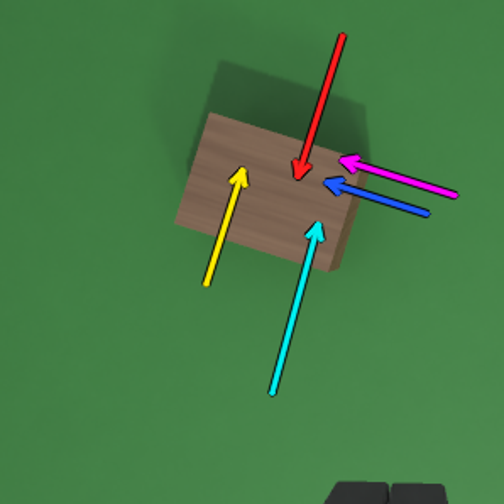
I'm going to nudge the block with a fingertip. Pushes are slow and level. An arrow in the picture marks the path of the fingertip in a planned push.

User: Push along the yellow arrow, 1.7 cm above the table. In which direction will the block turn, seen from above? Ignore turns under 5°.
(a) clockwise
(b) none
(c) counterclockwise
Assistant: a
